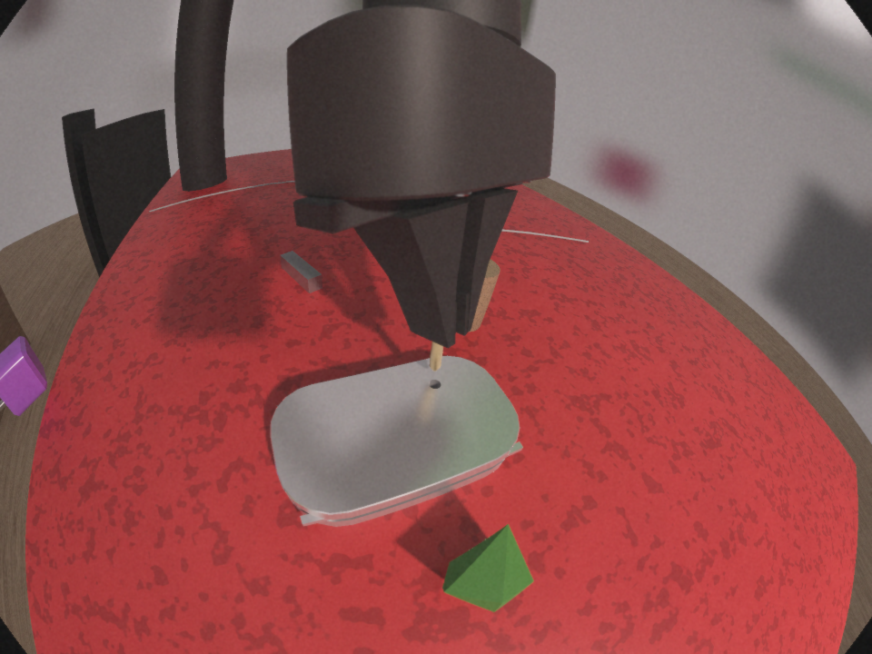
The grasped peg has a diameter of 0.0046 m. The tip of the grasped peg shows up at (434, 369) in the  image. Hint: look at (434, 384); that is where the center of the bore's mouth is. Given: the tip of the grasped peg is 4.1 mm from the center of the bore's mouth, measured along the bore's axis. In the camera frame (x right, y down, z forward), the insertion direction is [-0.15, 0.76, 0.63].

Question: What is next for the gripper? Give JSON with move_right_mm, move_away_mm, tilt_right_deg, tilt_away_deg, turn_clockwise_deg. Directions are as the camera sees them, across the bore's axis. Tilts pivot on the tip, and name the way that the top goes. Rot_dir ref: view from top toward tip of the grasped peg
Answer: {"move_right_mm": 1.4, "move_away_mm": -4.2, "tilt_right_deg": 3, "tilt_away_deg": 6, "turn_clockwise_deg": 0}
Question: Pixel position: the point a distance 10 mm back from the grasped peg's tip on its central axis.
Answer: (436, 353)
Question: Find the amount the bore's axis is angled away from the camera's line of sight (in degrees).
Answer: 40.8
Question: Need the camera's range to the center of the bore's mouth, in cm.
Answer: 13.3 cm
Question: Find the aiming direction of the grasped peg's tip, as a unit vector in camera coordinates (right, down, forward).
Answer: [-0.08, 0.70, 0.71]
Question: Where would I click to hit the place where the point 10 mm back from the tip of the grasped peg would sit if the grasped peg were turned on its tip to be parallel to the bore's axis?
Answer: (438, 352)
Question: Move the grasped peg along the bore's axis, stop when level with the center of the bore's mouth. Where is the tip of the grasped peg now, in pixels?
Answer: (433, 376)
